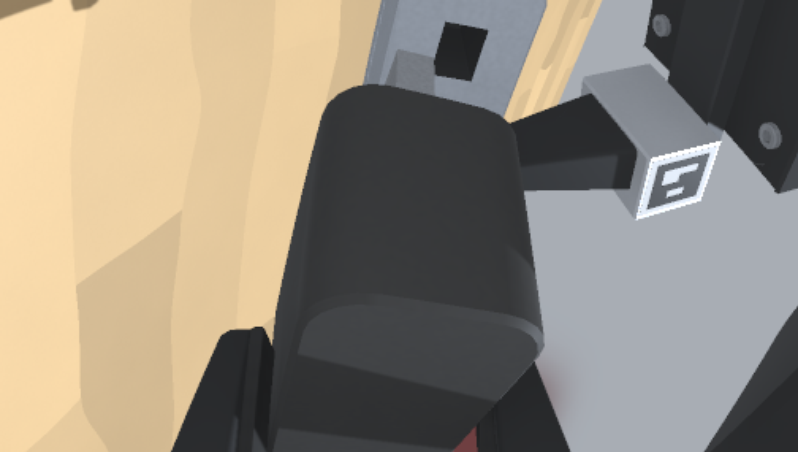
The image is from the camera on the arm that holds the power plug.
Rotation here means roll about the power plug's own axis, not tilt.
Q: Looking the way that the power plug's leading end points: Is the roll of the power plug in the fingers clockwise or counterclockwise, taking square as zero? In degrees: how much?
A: 19.3° clockwise
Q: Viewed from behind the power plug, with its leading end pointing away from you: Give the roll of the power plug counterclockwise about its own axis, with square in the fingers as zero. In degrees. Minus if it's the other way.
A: -19.3
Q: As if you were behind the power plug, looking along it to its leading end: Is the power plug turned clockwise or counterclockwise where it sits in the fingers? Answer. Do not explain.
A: Clockwise
